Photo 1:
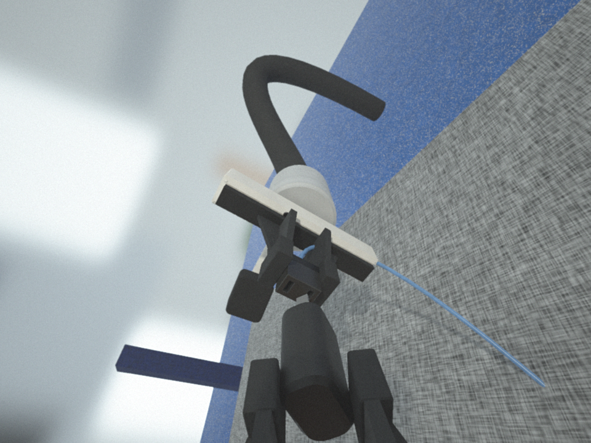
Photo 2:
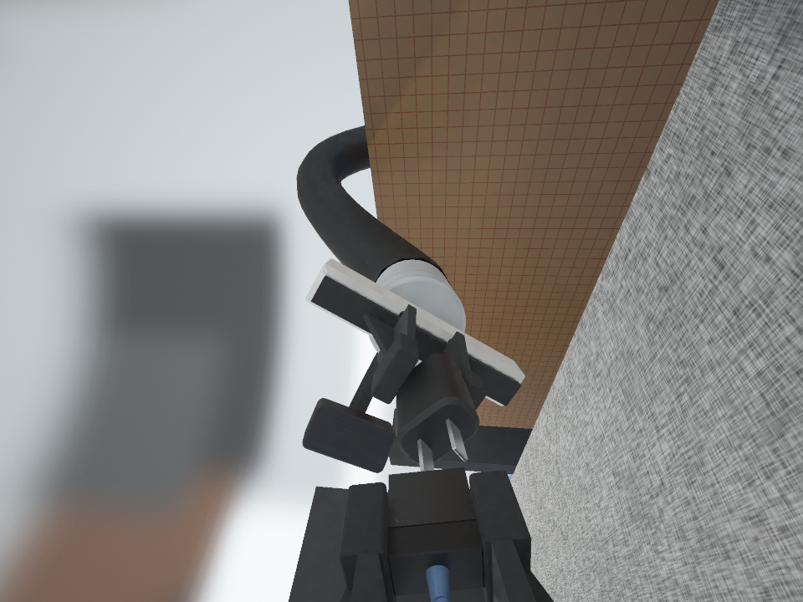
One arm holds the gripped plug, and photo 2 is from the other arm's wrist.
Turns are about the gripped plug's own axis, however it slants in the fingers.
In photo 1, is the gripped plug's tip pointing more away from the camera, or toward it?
Away

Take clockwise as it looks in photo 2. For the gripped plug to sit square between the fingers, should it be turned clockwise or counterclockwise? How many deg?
20° counterclockwise
